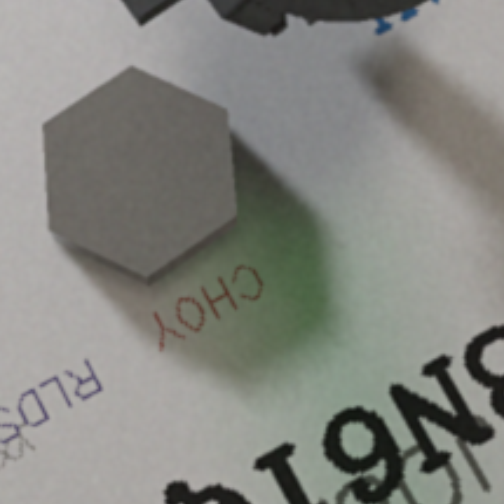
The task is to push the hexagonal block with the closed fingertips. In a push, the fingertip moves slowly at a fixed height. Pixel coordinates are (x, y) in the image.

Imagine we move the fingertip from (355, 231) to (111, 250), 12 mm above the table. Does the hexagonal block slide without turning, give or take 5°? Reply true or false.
false
